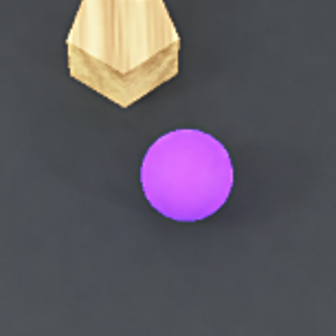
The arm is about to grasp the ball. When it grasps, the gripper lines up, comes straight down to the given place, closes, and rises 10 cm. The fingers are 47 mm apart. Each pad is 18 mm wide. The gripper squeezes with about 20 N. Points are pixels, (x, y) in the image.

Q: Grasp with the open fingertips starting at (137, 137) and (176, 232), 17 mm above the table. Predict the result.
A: It's held firmly, and lifts cleanly.
